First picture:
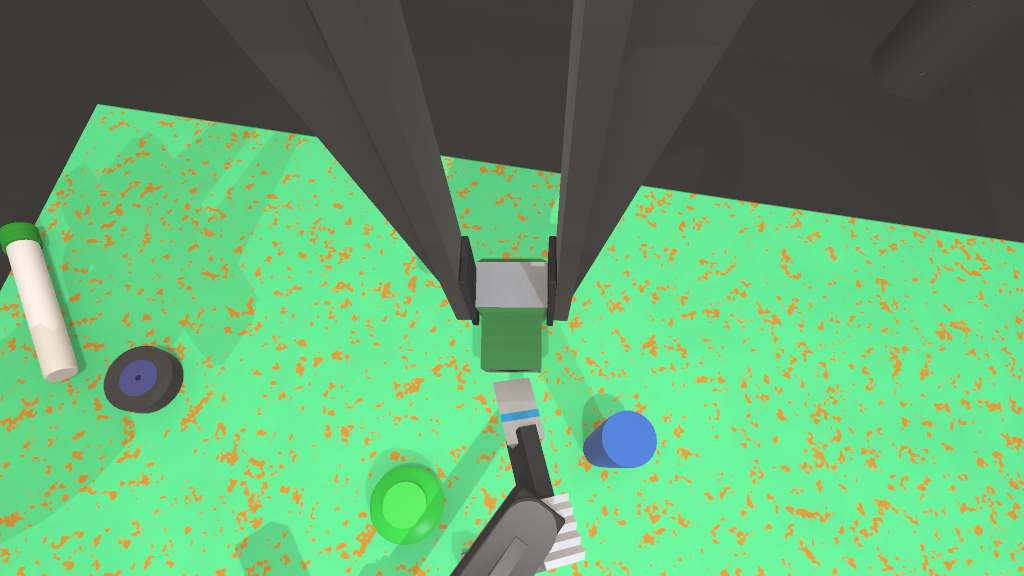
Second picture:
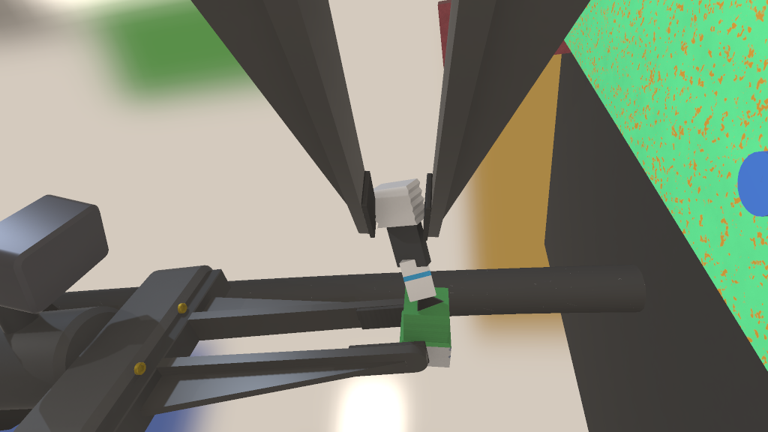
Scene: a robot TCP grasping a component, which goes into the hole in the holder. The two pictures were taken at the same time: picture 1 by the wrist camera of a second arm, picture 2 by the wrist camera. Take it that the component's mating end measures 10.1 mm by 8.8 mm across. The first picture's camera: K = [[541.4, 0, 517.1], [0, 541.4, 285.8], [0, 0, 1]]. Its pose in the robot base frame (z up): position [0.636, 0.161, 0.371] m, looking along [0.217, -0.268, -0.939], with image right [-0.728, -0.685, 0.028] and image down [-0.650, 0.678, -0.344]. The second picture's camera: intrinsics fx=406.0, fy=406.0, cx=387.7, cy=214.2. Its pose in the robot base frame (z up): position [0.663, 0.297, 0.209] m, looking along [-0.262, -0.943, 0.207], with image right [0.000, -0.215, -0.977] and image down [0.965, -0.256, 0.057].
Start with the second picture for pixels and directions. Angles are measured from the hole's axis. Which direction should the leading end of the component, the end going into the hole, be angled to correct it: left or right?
left

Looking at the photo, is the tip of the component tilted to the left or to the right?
To the right.

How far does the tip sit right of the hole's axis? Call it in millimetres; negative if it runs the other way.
-1.6

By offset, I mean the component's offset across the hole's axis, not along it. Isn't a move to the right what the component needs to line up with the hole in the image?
Yes

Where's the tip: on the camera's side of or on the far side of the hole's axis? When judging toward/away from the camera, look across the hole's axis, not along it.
camera's side

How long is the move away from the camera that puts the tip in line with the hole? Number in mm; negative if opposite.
1.0

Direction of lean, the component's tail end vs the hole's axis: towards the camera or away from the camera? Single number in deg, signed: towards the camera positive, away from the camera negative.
-15

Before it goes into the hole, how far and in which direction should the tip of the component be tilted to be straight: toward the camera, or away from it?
15° away from the camera

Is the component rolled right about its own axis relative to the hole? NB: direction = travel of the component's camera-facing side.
no

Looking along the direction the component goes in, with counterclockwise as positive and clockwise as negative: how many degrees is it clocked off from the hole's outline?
-21°

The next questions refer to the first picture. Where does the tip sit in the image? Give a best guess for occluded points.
(508, 383)

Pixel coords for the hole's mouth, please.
(512, 370)

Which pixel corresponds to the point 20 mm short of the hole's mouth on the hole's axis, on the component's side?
(511, 449)

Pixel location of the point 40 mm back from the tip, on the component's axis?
(549, 549)

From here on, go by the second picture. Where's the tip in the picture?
(422, 295)

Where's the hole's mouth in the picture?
(426, 300)

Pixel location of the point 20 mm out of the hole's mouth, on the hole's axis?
(428, 259)

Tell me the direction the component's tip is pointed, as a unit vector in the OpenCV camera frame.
[0.26, 0.93, 0.26]

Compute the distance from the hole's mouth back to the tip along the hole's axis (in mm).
3.5 mm

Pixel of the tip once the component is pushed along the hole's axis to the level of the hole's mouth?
(422, 302)

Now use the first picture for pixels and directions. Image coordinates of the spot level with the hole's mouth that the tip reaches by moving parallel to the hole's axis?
(508, 370)

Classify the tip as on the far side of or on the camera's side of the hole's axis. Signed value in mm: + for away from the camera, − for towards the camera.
-1.6

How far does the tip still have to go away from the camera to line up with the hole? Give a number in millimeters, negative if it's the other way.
1.6
